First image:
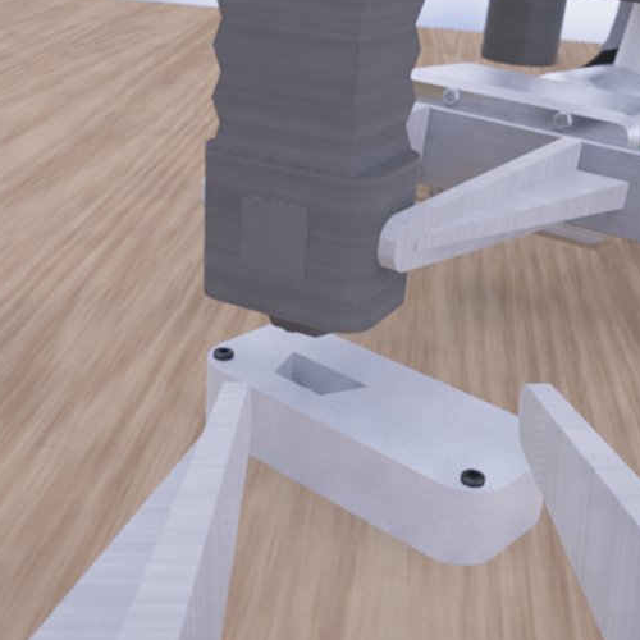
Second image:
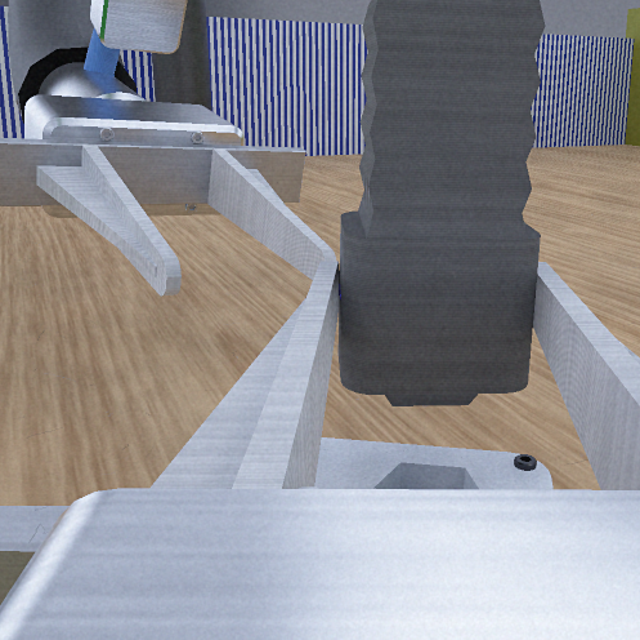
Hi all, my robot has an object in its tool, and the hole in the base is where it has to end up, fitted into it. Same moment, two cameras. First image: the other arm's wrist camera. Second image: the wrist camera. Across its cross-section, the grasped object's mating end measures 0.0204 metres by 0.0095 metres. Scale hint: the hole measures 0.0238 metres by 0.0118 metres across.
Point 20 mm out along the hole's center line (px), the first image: (319, 297)
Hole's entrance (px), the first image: (313, 375)
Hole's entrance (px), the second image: (430, 478)
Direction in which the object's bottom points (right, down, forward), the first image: [-0.06, 0.89, 0.45]
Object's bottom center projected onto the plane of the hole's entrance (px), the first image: (298, 388)

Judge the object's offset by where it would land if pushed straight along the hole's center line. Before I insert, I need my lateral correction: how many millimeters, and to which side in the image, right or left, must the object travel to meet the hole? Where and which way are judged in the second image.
1.2 mm, right

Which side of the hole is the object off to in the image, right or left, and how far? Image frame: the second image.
Left, 1.2 mm
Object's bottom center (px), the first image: (302, 326)
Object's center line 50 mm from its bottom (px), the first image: (316, 97)
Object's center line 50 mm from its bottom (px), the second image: (438, 175)
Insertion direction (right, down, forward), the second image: [-0.01, 0.97, 0.23]

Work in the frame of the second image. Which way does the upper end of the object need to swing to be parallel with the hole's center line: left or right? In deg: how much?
Left, 1°

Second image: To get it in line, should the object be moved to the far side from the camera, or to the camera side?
To the camera side, 7.3 mm.

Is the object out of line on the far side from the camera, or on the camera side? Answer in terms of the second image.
On the far side from the camera, 7.3 mm.
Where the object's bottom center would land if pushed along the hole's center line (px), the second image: (425, 461)
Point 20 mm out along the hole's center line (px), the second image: (433, 393)
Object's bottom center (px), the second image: (427, 398)
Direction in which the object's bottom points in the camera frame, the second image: [-0.03, 0.97, 0.24]

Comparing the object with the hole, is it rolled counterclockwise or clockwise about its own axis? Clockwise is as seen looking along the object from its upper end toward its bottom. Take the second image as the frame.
Counterclockwise

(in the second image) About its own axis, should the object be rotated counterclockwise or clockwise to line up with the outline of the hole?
Clockwise

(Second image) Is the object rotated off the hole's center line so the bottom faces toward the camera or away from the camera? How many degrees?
0°

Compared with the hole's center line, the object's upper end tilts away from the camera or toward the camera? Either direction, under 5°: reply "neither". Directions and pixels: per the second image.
neither
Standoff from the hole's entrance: 15.7 mm

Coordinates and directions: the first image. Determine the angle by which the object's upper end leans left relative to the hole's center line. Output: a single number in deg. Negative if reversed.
1
